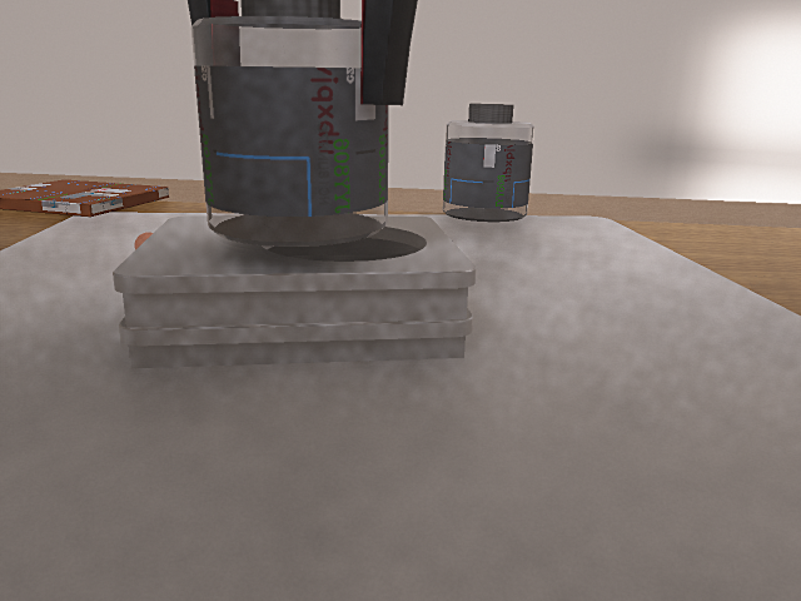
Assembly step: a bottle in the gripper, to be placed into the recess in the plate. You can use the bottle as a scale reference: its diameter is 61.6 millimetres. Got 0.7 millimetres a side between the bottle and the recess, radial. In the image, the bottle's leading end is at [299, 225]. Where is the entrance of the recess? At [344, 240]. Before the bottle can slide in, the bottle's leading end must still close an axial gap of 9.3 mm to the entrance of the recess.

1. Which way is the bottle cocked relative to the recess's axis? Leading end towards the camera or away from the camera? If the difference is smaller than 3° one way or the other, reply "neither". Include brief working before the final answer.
If it were straight, the bottle would be seen about 78° from end-on
It's seen about 77° from end-on
Its rear end leans 78 - 77 = 1° towards the camera, so its leading end points away from the camera
=> neither
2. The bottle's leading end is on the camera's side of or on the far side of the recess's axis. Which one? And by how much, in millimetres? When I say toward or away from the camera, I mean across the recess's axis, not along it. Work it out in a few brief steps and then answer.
Leading end at [299, 225], recess at [344, 240]
Gap along the axis ≈ 9.3 mm
Pushed straight in, it lands at [300, 251]
Its miss has a component of 11.1 px towards the camera
Scale that way ≈ 0.63 px/mm
Offset = 11.1 / 0.63 = 17.6 mm
=> 17.6 mm to the camera's side
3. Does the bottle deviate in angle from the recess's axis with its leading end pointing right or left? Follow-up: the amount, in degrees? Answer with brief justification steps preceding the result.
Leading end at [299, 225]
50 mm back along its center line: [293, 74]
If it were straight, that would be at [295, 74]
The difference has a component of 1.7 px left
At about 3.12 px/mm, that's 1.7 / 3.12 = 0.5 mm
Its rear end leans asin(0.5 / 50) = 1° that way, so its leading end points right
=> 1° right
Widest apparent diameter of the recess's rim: 166 px
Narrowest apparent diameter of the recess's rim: 37 px
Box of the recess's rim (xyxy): [260, 224, 426, 261]
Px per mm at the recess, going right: 2.6
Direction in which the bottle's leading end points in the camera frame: [-0.01, 0.94, 0.33]
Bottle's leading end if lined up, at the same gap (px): [344, 216]
